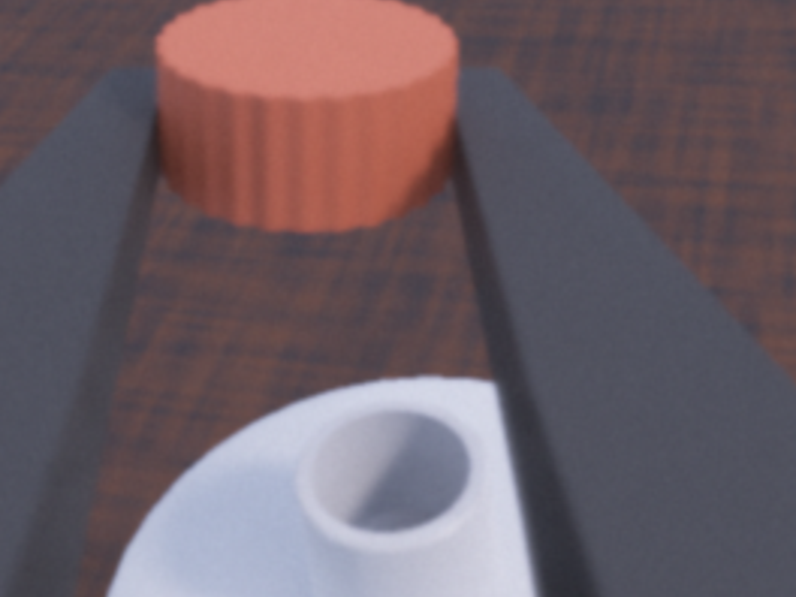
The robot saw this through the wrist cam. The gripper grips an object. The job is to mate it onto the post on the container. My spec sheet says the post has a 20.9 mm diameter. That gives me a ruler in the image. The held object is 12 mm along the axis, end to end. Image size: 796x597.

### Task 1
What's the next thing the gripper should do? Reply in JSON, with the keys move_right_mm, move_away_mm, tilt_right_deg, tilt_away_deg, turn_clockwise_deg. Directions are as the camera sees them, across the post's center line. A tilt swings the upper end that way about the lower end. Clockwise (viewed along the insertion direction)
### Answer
{"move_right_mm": 3.4, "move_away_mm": -2.0, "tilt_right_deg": -8, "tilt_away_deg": -7, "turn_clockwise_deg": 0}
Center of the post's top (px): (390, 468)
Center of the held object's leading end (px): (307, 161)
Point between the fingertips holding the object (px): (305, 89)
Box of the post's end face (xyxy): [296, 400, 485, 544]
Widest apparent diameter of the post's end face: 190 px
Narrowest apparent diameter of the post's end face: 143 px
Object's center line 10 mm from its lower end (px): (306, 62)
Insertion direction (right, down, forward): [0.14, 0.88, 0.46]
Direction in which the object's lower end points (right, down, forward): [0.00, 0.94, 0.34]
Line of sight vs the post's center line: 44°
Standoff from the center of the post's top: 38.2 mm
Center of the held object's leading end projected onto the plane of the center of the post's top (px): (356, 459)
